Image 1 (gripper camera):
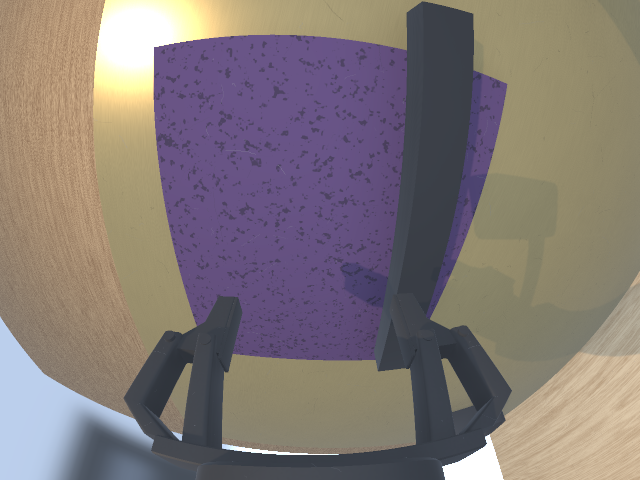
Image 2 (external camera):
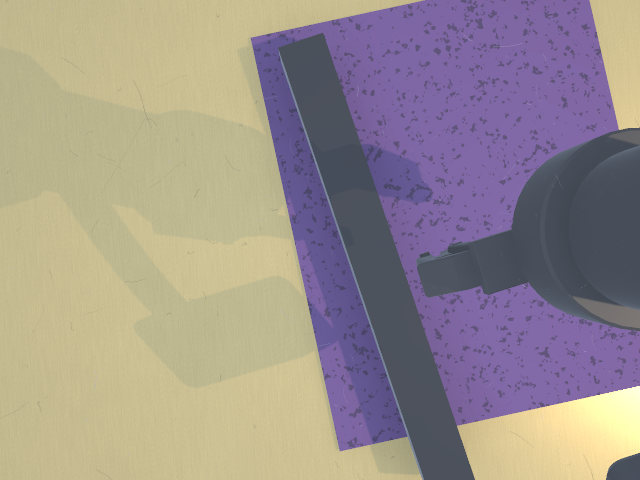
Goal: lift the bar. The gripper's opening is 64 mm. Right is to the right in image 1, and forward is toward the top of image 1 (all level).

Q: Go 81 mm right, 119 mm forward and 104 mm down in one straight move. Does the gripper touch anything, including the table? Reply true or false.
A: true
